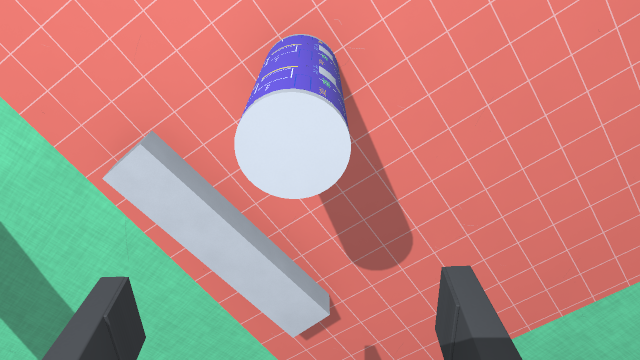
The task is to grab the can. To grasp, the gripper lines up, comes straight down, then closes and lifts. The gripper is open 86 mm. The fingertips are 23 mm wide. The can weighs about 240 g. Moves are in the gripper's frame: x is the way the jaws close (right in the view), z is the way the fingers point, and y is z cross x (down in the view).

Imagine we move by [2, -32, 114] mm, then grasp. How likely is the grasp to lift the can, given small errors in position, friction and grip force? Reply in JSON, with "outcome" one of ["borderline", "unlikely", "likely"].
{"outcome": "borderline"}
